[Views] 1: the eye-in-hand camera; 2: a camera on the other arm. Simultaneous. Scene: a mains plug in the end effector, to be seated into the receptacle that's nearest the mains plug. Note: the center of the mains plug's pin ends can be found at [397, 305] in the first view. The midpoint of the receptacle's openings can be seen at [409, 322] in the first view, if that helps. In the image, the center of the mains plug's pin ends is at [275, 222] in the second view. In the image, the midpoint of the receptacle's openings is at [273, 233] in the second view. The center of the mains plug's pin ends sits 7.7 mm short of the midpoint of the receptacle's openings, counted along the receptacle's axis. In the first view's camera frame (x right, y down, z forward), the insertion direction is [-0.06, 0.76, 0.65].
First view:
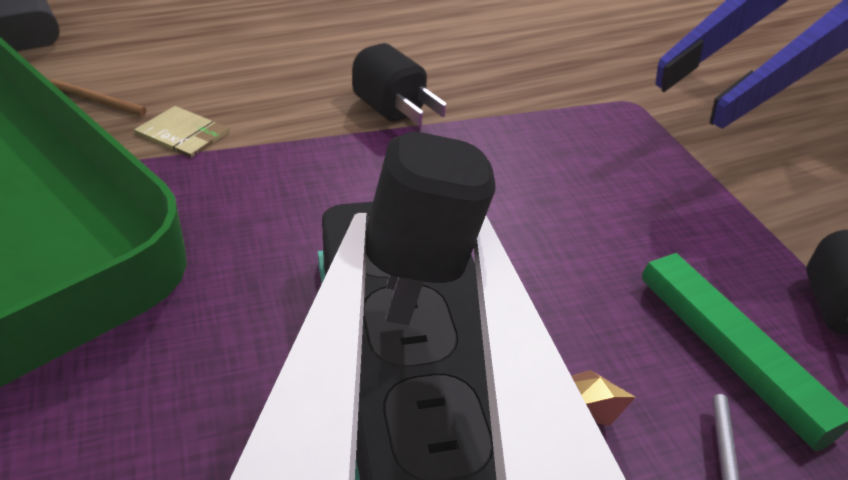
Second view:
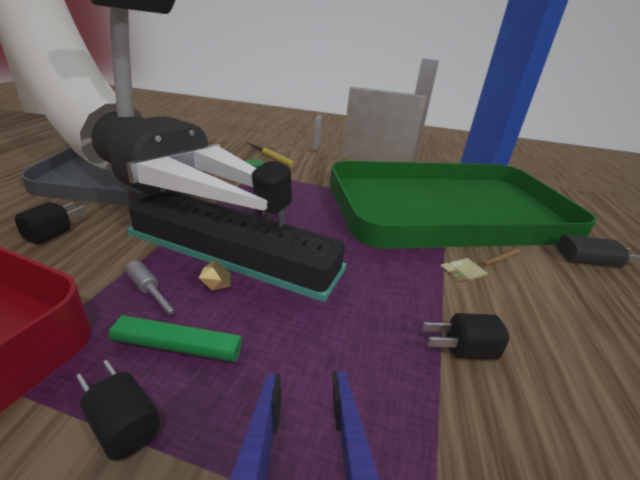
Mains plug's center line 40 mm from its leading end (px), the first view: [434, 186]
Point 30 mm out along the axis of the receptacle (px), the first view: [415, 241]
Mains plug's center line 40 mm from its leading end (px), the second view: [271, 179]
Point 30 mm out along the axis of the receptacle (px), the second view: [274, 199]
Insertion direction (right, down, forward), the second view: [-0.08, 0.85, 0.53]
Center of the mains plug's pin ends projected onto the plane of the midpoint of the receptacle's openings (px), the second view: [275, 231]
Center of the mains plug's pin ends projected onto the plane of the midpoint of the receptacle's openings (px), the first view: [395, 325]
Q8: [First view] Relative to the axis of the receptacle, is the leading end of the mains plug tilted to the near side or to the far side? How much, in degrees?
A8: Near side, 2.8°
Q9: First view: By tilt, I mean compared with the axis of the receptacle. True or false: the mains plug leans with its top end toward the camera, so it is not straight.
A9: False
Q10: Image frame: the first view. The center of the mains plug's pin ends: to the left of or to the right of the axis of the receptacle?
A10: Left
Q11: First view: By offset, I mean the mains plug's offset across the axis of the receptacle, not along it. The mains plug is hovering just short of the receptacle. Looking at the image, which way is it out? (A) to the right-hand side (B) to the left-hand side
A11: B
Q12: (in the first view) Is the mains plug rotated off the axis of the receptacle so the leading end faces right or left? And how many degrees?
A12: Left, 10.6°
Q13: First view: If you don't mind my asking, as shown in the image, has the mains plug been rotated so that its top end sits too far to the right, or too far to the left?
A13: Its top end sits 10.6° too far to the right.
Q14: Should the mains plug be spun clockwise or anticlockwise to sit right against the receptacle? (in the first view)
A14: anticlockwise
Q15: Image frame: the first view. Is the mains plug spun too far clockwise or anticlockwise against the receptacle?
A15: clockwise
